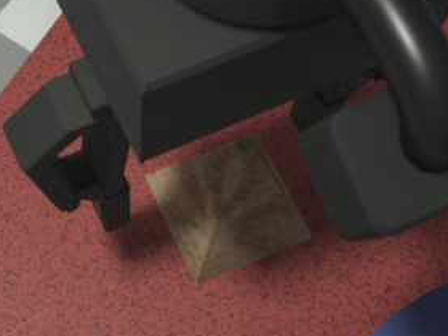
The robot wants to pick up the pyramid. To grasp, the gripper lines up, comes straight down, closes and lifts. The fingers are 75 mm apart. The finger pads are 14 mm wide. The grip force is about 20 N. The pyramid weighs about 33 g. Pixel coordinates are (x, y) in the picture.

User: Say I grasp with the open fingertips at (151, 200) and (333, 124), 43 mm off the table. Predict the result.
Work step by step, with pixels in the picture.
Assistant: Way in: clear.
The fingers overlap it by 12 mm from their tips.
Width at the pads: 15 mm
Once gripped, the pads press on it about 25° from head-on.
Weight: about 33 g
Center of mass: (231, 191), 1 mm horizontally from the middle of where it's gripped
The pads can hold that.
Answer: It's held firmly, and lifts cleanly.
